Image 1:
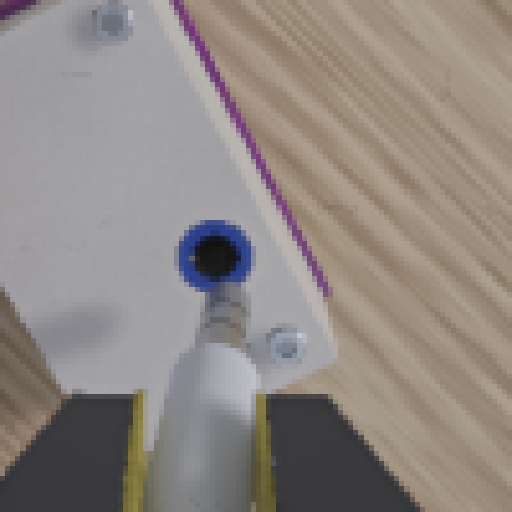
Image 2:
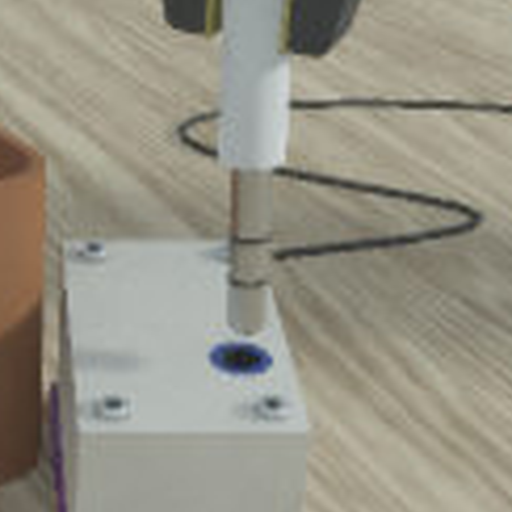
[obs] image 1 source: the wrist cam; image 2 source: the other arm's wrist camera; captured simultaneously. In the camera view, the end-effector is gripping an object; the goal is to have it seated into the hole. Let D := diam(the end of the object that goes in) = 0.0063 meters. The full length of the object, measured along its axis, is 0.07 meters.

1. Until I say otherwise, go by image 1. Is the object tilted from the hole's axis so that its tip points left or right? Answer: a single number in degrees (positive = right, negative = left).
4
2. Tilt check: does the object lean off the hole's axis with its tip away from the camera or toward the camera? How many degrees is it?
0 degrees
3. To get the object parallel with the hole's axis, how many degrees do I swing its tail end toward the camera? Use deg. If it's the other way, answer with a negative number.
0
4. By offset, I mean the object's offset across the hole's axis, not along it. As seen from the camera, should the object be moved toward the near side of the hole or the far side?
near
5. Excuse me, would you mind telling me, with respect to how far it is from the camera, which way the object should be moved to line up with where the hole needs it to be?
Nearer the camera
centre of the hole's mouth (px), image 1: [215, 257]
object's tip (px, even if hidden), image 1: [226, 301]
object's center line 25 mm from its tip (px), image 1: [216, 369]
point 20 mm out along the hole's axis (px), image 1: [216, 303]
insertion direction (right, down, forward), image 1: [-0.03, -0.18, 0.98]
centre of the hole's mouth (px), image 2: [240, 358]
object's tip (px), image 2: [246, 328]
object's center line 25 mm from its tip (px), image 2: [251, 186]
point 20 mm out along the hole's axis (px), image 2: [251, 252]
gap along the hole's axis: 8.3 mm
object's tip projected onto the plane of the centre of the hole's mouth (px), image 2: [241, 371]
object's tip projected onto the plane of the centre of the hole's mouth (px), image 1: [225, 282]
